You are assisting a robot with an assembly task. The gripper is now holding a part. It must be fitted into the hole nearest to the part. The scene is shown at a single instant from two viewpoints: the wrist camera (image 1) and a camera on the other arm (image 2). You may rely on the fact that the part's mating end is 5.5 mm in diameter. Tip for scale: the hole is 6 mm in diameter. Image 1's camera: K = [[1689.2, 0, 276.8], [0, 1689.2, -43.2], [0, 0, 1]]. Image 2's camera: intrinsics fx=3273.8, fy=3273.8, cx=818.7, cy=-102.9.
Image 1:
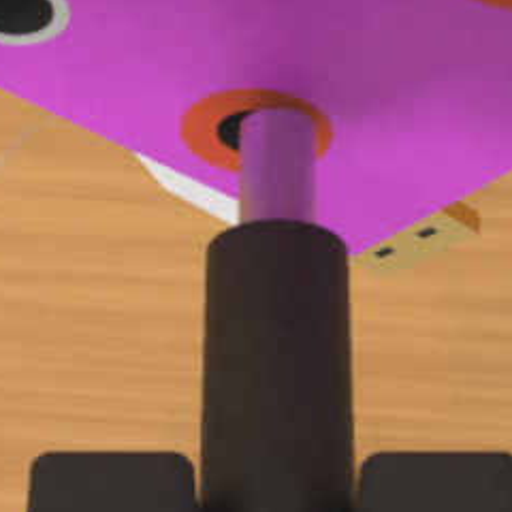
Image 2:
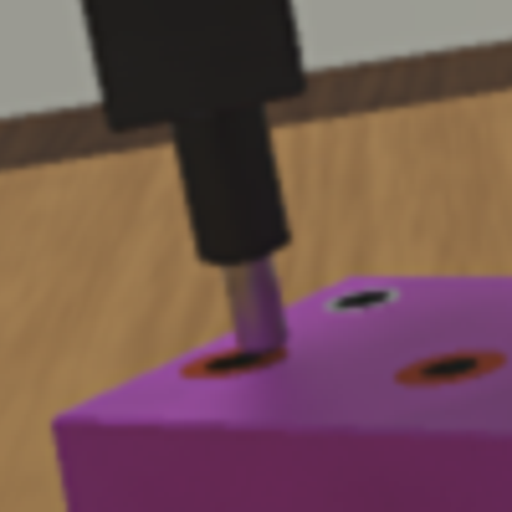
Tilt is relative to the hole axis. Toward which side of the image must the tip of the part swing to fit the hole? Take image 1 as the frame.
Right
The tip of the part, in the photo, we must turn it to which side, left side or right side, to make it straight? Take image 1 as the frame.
right
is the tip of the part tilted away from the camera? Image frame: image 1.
no
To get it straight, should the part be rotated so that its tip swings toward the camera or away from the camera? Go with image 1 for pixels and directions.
Away from the camera
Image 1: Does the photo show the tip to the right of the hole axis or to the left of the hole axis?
right
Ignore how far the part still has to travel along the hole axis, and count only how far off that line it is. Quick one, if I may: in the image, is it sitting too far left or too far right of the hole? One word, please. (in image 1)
right
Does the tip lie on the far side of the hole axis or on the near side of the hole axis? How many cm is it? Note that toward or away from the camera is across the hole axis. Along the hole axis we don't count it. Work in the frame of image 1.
0.35 cm to the near side
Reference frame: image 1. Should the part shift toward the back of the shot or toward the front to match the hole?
Toward the back
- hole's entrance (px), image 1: [256, 132]
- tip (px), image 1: [277, 119]
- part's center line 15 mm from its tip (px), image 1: [277, 307]
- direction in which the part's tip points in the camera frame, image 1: [0.00, -0.78, 0.62]
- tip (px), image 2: [265, 349]
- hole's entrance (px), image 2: [233, 362]
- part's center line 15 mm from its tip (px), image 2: [237, 212]
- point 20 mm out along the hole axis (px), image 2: [201, 176]
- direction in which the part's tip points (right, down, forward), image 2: [0.16, 0.97, 0.18]
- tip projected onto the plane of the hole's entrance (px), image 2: [266, 360]
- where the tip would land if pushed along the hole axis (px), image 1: [277, 106]
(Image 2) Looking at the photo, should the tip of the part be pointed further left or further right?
It should be pointed further left.
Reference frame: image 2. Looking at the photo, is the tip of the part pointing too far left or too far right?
It's pointing too far right.
